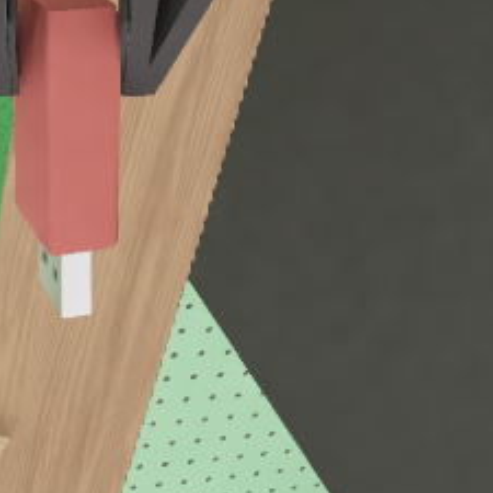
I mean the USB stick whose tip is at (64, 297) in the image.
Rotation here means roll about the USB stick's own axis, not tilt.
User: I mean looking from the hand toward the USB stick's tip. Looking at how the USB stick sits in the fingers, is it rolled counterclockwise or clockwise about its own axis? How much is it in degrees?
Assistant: 18° counterclockwise
